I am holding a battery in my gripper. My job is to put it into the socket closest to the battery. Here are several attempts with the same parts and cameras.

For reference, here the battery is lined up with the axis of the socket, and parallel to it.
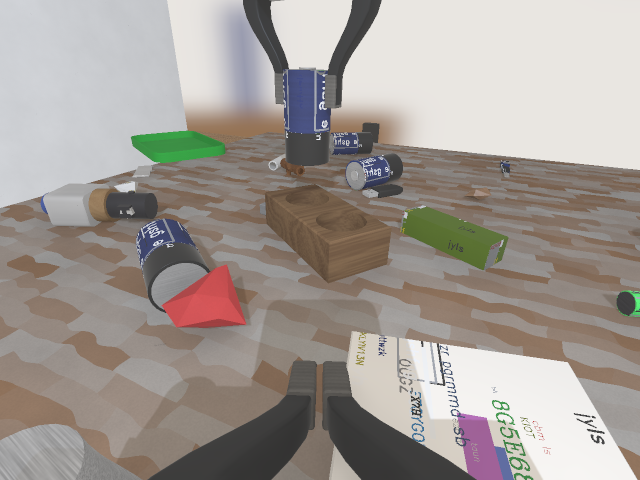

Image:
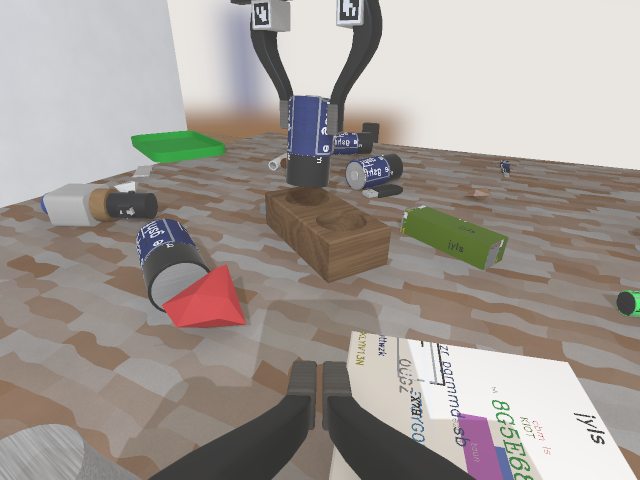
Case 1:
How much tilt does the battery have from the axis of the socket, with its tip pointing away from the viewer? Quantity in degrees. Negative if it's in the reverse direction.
-7

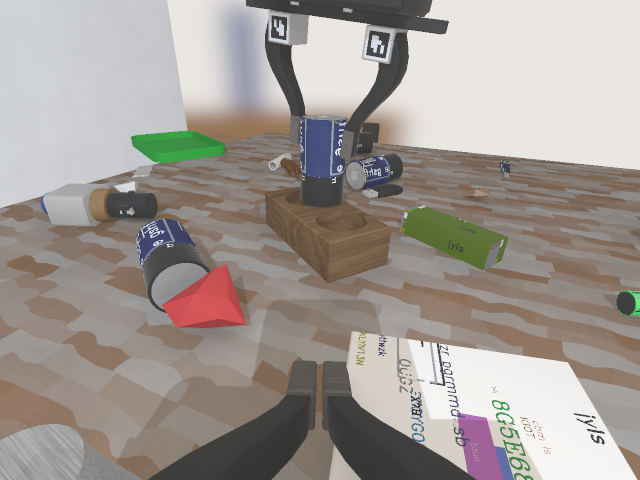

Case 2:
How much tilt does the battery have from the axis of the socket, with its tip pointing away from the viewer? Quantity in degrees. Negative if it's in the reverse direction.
-1

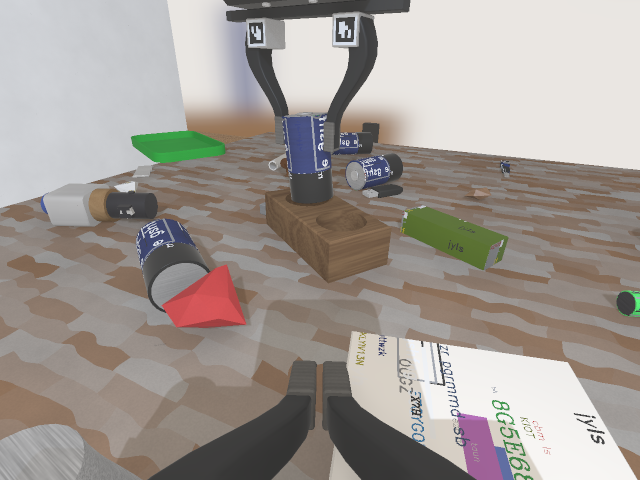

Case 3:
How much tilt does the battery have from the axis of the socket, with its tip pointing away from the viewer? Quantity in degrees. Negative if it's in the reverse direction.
-3

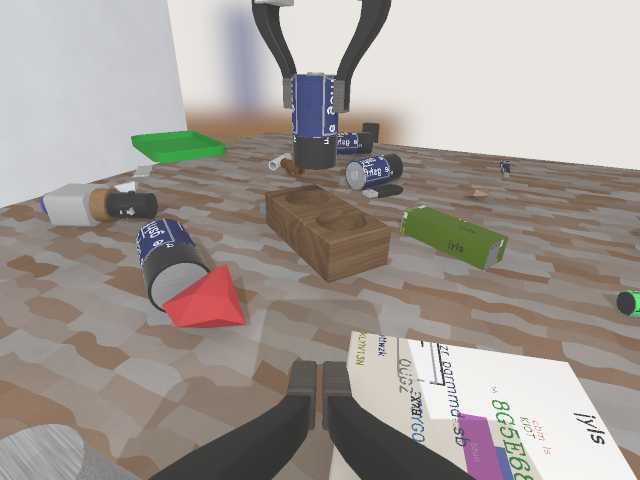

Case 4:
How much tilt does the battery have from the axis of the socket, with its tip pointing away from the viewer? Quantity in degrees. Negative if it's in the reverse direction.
0

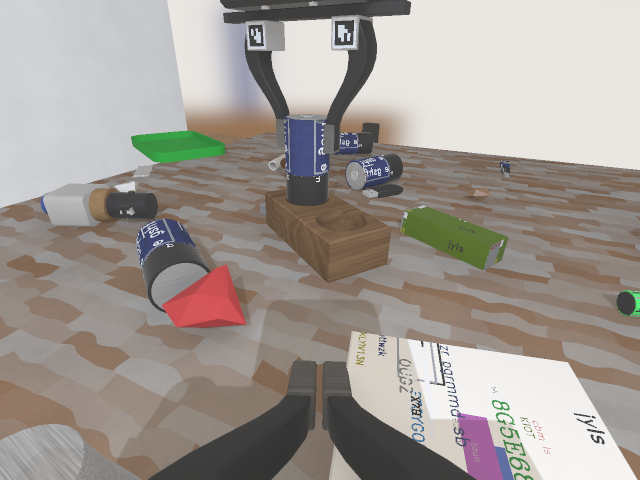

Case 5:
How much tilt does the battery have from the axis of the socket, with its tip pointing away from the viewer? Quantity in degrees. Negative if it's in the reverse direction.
0

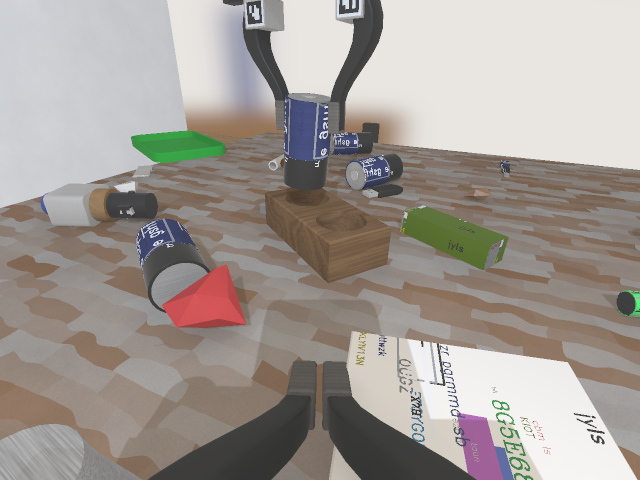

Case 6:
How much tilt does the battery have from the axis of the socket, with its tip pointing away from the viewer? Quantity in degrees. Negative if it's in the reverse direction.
+5

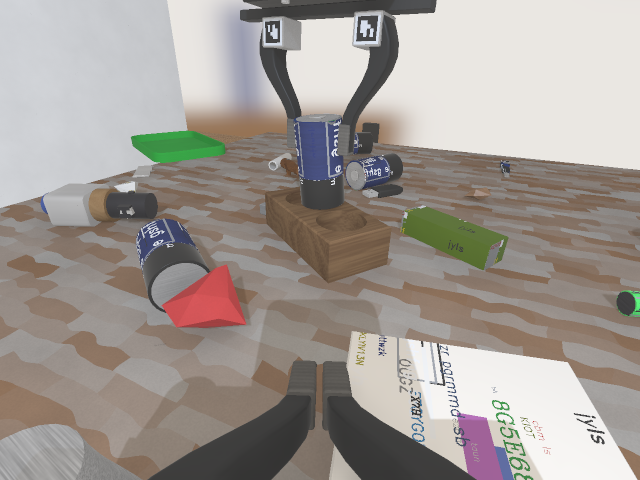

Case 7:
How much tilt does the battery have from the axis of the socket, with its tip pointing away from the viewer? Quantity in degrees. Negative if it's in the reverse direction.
+2
